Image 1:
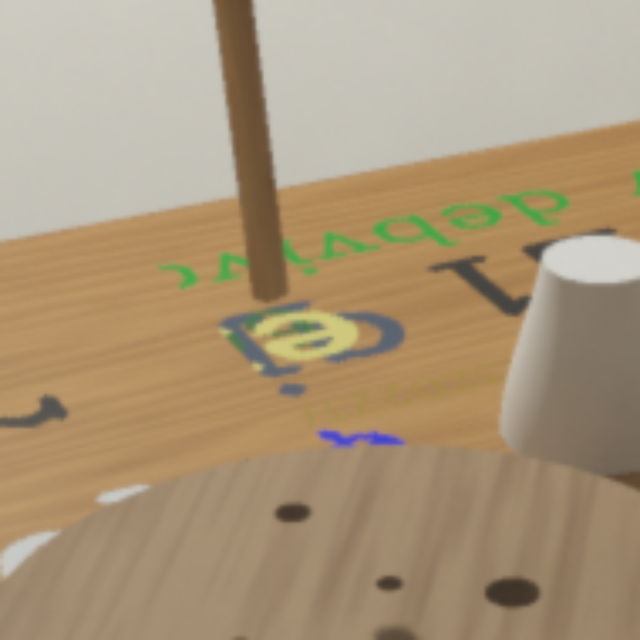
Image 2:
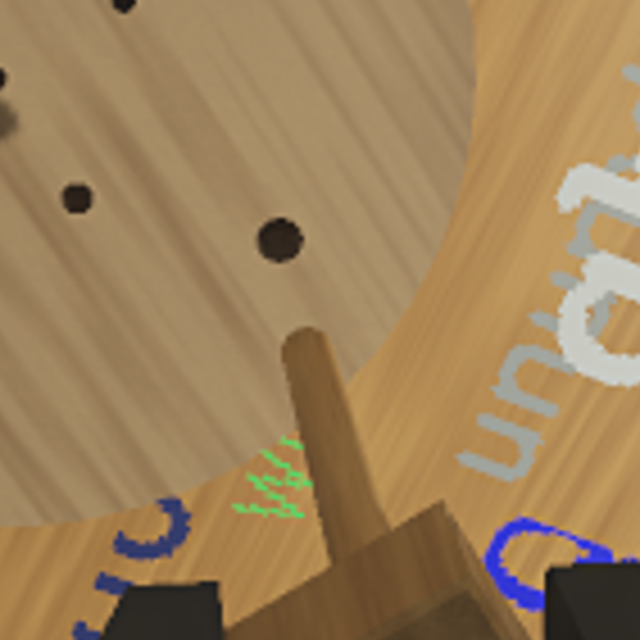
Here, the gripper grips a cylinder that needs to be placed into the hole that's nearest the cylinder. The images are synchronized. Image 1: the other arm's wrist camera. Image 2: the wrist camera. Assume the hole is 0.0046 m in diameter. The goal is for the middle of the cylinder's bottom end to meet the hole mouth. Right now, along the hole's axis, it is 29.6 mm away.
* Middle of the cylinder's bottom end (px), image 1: [270, 294]
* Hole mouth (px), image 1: [293, 512]
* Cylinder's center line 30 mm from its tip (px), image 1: [239, 51]
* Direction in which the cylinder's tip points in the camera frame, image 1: [0.05, 0.87, 0.49]
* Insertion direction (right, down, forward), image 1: [-0.02, 0.91, 0.42]
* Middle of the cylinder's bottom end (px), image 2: [306, 351]
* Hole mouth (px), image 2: [279, 240]
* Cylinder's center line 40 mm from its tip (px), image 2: [366, 568]
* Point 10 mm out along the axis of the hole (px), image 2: [287, 282]
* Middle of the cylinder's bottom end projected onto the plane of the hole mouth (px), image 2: [279, 217]
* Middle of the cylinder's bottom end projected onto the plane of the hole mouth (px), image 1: [279, 520]
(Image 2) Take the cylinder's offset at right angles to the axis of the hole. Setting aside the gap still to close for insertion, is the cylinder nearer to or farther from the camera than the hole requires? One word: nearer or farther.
nearer
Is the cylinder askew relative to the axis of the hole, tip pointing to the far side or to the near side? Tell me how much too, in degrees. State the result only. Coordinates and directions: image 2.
Far side, 6°
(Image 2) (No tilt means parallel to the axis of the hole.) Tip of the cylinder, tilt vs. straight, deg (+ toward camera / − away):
-6°
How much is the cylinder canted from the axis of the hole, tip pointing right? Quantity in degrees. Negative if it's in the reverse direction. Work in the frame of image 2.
-1
